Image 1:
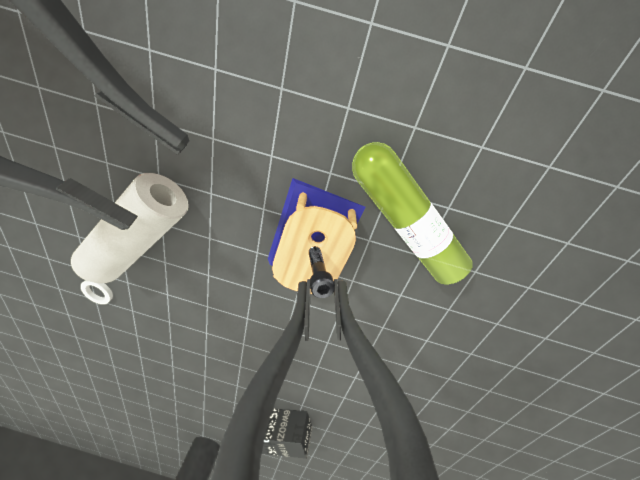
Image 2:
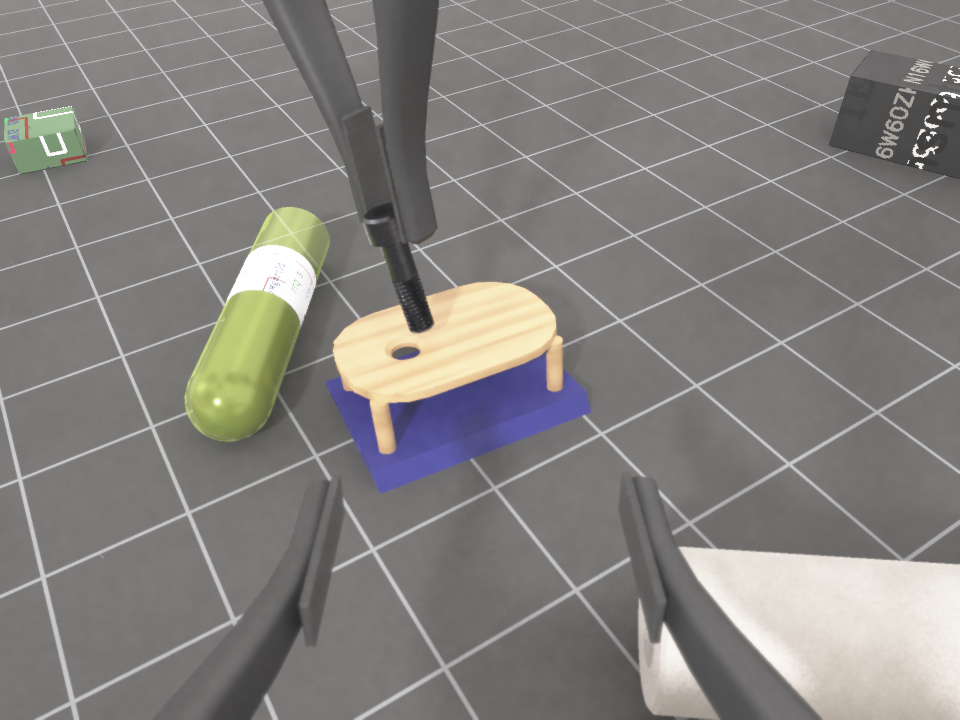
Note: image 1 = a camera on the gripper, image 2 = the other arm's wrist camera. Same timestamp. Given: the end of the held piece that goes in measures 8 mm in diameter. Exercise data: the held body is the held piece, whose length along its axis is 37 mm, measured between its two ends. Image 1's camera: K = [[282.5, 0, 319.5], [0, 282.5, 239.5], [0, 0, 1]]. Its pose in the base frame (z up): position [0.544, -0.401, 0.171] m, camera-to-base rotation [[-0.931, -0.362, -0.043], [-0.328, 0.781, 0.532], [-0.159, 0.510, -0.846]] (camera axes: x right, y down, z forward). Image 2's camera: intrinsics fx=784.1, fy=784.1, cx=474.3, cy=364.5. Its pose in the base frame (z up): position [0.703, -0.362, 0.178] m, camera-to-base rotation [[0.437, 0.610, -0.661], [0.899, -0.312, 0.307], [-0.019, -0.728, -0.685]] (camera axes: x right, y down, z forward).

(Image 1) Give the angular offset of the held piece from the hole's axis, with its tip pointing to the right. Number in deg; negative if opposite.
-10
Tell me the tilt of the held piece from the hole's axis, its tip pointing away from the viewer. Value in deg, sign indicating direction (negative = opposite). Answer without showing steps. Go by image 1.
+5
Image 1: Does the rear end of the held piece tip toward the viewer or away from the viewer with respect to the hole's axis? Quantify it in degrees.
Toward, 5°
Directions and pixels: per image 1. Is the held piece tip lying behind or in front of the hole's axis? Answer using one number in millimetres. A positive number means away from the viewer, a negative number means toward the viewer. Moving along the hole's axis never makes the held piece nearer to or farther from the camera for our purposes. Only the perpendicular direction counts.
+6.0
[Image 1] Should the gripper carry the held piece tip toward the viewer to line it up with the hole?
Yes
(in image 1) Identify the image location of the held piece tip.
(314, 251)
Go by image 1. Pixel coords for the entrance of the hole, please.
(318, 239)
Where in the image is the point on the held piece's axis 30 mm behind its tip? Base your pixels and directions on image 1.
(321, 281)
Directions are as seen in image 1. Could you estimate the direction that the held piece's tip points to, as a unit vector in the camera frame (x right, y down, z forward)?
[-0.14, -0.48, 0.87]
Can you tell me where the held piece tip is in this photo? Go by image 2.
(421, 326)
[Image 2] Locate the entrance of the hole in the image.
(405, 347)
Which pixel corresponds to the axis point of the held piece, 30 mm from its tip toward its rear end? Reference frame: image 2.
(390, 234)
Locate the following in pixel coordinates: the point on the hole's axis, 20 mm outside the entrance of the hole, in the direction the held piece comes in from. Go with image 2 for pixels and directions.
(396, 289)
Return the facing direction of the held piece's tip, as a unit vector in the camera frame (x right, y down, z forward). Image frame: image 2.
[0.25, 0.82, 0.52]
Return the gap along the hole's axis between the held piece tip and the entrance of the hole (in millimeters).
5.1 mm
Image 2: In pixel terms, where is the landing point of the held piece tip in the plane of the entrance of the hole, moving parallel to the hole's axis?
(423, 341)
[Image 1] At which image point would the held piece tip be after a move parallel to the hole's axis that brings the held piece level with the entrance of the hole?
(315, 246)
